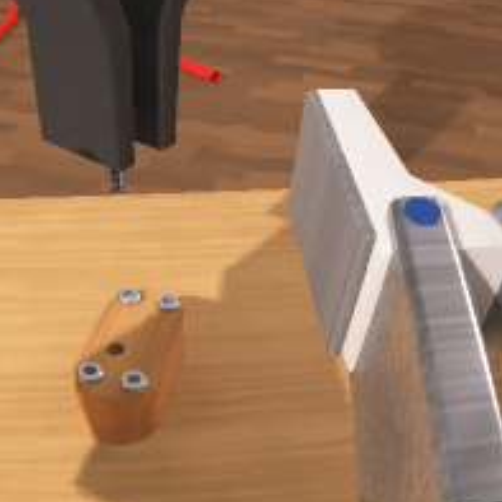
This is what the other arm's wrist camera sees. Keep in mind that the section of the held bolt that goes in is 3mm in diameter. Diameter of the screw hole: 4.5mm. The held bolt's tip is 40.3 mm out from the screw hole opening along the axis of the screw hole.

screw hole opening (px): [115, 348]
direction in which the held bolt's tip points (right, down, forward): [0.02, 0.83, 0.56]
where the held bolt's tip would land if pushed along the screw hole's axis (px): [123, 341]
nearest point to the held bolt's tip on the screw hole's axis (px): [108, 197]
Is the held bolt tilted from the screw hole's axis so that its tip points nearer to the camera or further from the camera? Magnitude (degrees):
Unclear from this view: somewhere between 10.0° nearer and 34.0° further. I'd look again from closer, or from another side.
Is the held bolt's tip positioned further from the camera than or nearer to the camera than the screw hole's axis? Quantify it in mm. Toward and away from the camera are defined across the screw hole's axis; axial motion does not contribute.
3 mm further
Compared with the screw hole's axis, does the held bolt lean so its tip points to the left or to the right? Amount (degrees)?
Can't tell exactly from this view: probably between 18.0° left and 12.0° right. I'd look again from closer, or from another side.
